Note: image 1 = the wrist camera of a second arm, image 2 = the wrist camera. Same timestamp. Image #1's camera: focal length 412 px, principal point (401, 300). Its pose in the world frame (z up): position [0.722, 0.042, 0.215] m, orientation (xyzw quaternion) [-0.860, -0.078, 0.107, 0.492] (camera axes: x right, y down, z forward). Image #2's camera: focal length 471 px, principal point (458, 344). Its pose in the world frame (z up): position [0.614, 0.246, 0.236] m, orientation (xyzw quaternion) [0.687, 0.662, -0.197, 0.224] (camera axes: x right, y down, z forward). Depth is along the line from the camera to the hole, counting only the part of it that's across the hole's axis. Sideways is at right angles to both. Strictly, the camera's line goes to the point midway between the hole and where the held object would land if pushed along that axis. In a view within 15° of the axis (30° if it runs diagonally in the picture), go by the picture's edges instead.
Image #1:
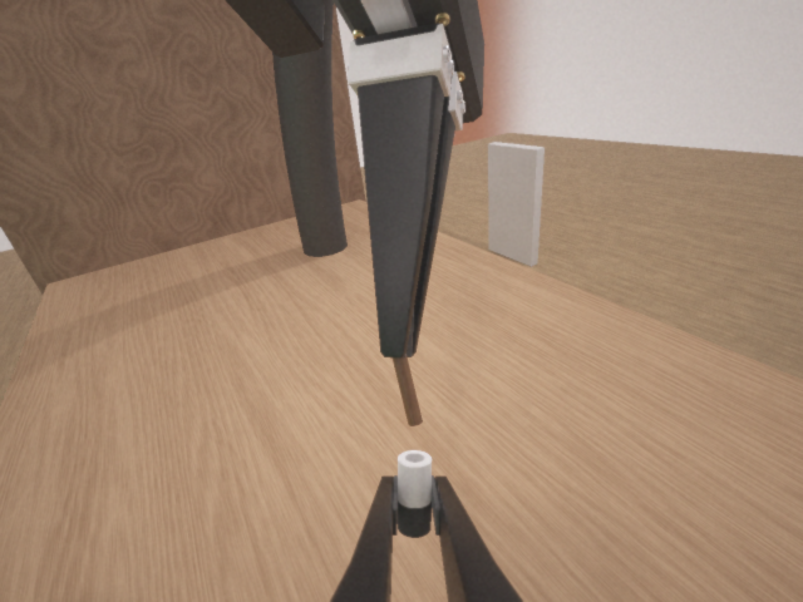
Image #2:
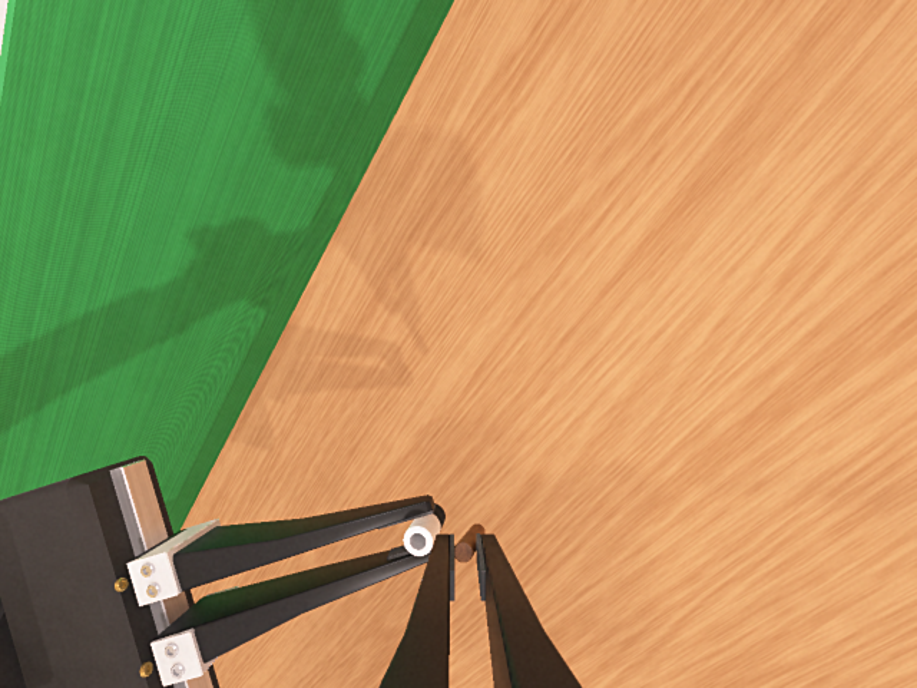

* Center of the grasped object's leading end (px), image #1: (415, 423)
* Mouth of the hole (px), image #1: (414, 457)
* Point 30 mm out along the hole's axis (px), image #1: (415, 369)
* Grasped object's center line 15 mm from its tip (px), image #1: (406, 386)
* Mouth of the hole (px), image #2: (417, 541)
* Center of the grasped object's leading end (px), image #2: (477, 532)
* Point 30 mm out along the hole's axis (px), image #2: (393, 584)
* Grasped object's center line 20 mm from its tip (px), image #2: (470, 542)
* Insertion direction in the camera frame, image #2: [0.17, -0.03, 0.98]
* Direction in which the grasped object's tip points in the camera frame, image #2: [0.15, 0.22, 0.96]
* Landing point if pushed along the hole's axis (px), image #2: (478, 529)
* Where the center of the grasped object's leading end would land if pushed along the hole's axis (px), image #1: (415, 428)

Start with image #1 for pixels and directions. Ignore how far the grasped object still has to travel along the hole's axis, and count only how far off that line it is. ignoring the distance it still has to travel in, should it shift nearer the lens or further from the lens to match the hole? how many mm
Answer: nearer the lens, 23.7 mm

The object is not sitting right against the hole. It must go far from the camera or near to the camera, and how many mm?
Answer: Near to the camera, by 23.7 mm.

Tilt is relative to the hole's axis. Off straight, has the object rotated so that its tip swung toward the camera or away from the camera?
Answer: Toward the camera

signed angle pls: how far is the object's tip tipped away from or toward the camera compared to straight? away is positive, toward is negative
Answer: -5°

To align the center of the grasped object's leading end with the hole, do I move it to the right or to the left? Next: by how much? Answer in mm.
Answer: 0.2 mm left

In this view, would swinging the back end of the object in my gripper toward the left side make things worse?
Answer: Yes
